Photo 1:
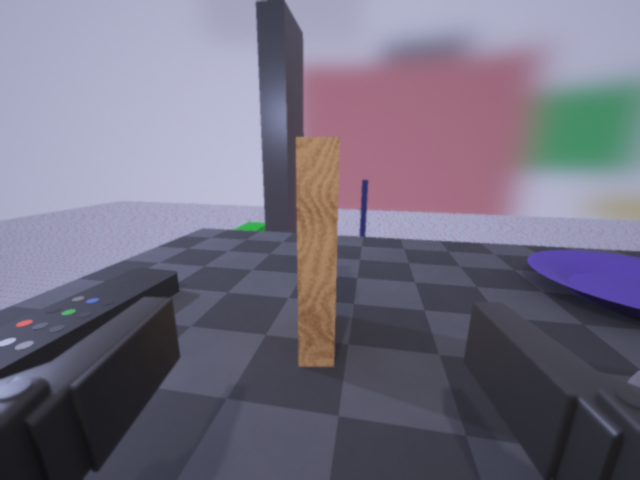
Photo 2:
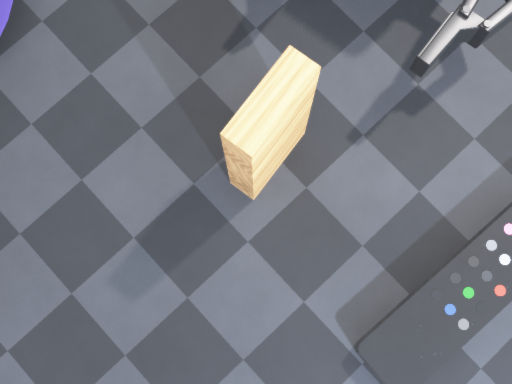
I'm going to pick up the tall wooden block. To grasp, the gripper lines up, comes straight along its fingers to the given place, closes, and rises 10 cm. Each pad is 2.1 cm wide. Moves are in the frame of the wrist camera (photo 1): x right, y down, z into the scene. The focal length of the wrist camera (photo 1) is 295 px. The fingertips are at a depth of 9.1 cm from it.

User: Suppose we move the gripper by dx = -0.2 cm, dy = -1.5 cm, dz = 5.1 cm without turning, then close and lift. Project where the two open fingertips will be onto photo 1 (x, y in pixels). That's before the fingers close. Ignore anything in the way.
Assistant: [224, 265] and [410, 268]

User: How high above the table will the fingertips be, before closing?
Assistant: 6.1 cm

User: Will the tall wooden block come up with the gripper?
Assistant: No

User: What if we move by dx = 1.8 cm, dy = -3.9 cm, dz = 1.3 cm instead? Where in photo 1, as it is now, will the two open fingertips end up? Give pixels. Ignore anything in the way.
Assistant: [246, 207] and [500, 210]

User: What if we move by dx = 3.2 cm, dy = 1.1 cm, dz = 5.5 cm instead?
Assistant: [295, 317] and [477, 320]
